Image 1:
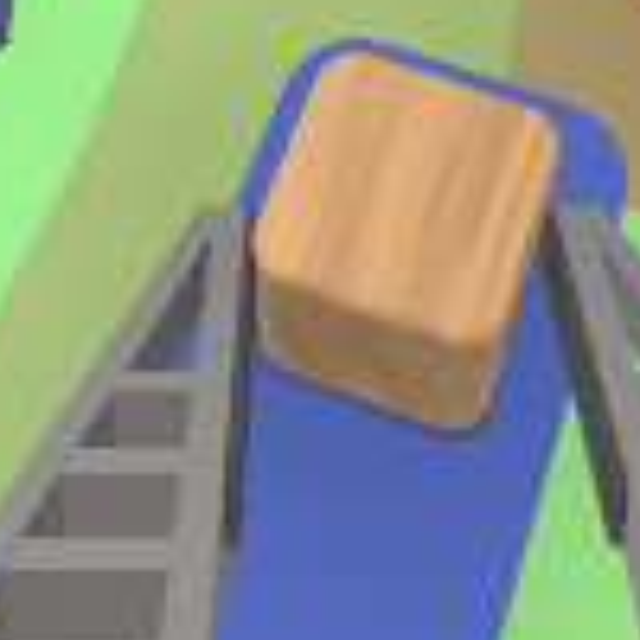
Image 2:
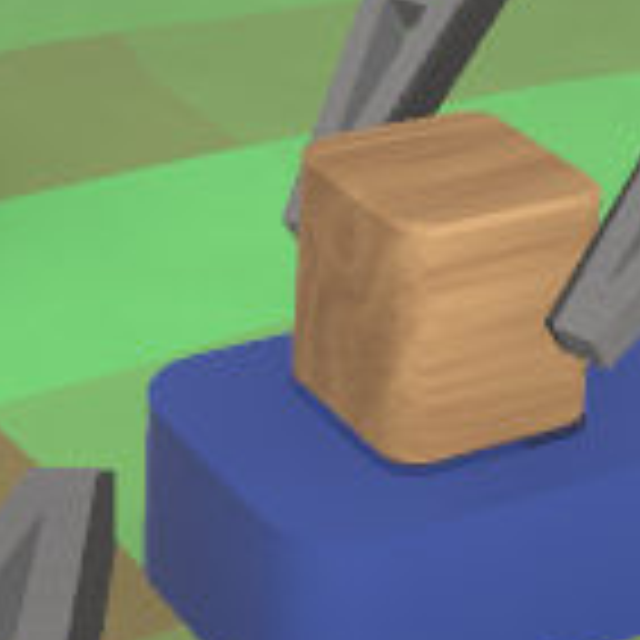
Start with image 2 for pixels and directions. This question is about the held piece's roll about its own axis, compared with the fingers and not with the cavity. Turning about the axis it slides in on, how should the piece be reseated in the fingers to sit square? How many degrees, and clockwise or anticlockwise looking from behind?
21 degrees anticlockwise
